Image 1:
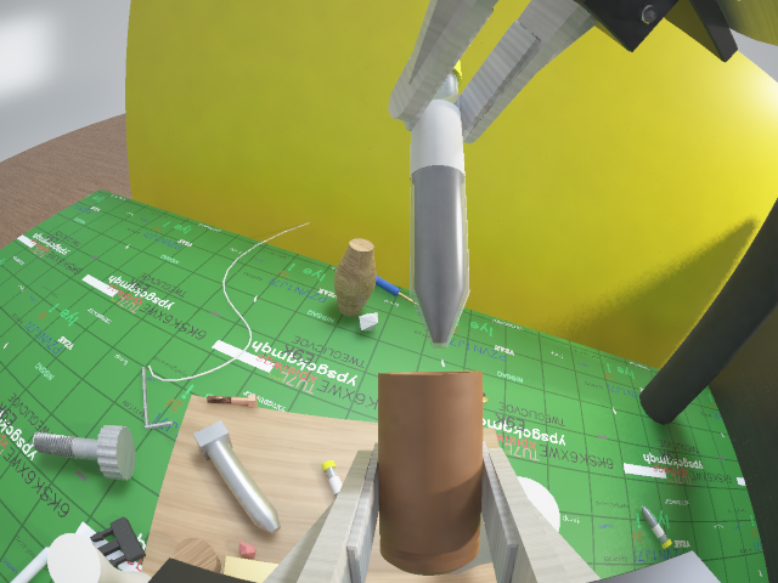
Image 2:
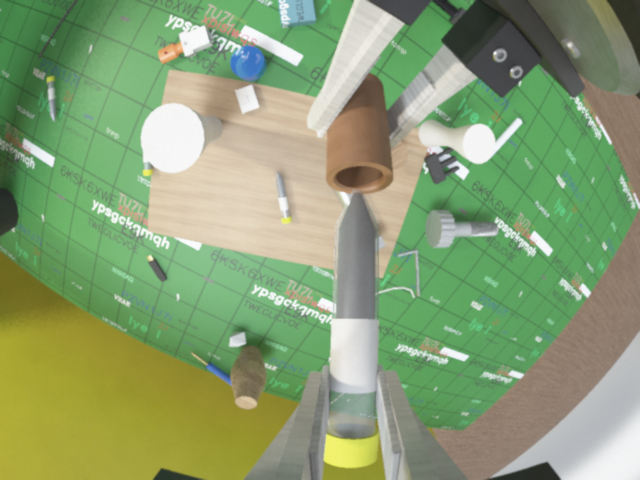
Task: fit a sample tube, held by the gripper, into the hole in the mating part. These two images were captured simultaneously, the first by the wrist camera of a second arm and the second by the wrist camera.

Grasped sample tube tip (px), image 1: (439, 347)
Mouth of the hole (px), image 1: (430, 372)
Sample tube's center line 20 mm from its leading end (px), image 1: (438, 231)
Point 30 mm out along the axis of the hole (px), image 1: (426, 202)
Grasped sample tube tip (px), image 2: (357, 191)
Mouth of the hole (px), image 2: (359, 179)
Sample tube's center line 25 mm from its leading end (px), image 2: (355, 295)
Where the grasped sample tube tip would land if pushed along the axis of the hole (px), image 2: (356, 176)
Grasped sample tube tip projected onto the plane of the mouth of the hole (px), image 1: (439, 372)
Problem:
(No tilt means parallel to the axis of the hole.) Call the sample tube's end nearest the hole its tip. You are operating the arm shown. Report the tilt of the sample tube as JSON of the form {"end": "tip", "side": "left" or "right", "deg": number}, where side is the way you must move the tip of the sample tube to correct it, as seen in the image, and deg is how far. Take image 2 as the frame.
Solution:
{"end": "tip", "side": "left", "deg": 1.5}
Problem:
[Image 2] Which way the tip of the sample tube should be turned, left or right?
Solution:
It should be turned to the left.
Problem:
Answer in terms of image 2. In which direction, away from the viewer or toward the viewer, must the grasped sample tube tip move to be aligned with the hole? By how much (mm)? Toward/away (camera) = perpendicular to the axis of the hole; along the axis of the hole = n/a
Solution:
2 mm away
